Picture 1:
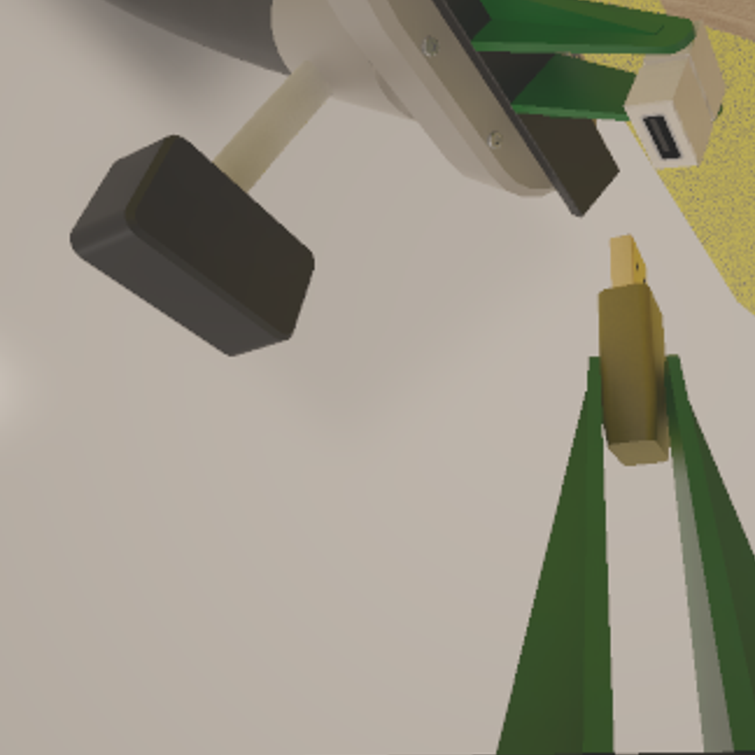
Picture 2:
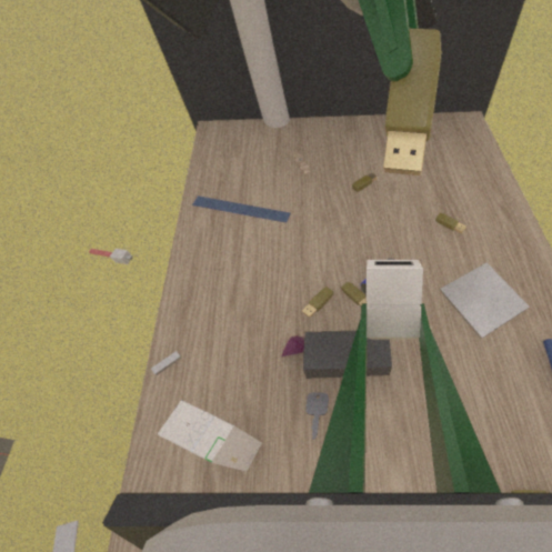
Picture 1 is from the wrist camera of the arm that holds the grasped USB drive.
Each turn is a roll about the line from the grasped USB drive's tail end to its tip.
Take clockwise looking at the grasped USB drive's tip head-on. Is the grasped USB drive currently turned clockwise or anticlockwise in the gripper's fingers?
Clockwise

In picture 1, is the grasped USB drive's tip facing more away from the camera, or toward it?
Away

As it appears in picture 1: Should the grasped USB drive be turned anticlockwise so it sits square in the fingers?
No
